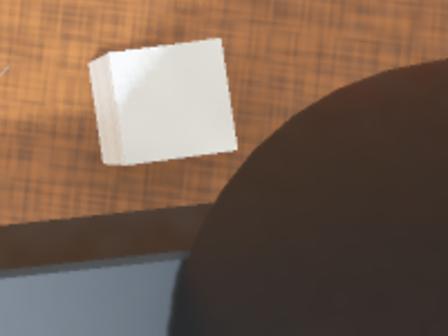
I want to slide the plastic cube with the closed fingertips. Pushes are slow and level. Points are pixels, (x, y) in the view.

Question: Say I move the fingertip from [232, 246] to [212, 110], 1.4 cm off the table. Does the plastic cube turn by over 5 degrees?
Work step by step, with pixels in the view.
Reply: In the view, it goes mostly up.
The center of mass is at [158, 104].
The push's line passes right of the center of mass.
Pushing up, right of the center of mass, turns it counterclockwise.
Answer: Yes
